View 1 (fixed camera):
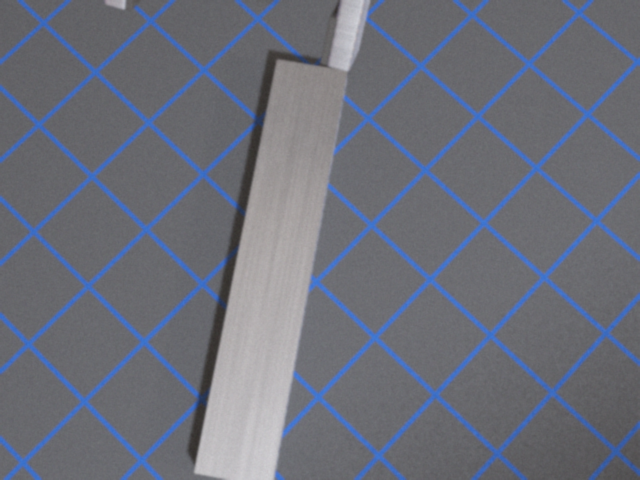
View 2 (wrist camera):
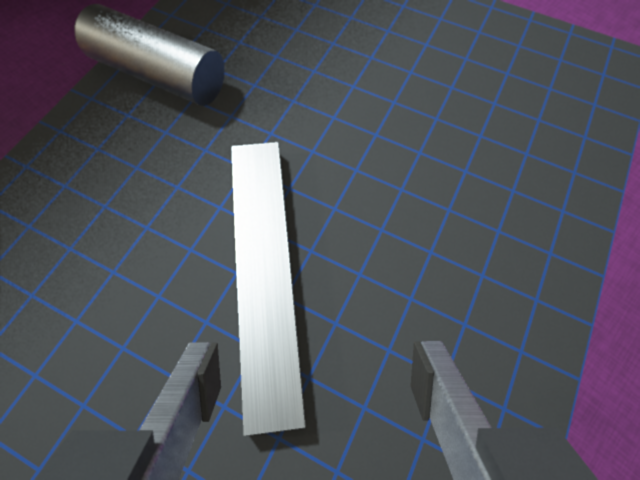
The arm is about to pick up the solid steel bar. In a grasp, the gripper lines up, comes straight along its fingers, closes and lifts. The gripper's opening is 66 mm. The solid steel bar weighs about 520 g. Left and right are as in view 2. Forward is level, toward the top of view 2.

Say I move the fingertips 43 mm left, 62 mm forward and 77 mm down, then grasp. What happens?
It's held firmly, and lifts cleanly.
